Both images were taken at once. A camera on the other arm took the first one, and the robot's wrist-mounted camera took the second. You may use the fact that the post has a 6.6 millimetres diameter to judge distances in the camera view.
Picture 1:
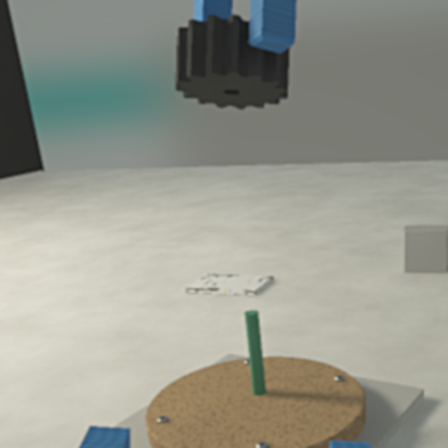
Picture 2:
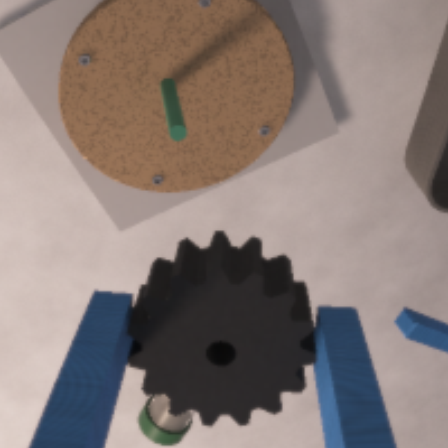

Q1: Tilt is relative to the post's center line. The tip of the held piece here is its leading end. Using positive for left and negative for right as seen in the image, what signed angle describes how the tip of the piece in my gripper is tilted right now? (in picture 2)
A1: -9°
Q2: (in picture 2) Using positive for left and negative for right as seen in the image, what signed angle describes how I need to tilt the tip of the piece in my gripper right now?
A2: 9°
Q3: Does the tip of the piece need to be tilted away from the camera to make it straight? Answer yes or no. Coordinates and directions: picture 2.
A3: no
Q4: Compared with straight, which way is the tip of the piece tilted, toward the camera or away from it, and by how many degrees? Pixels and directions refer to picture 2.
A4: Away from the camera, 18°
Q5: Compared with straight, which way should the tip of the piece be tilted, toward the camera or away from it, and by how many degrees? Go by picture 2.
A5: Toward the camera, 18°
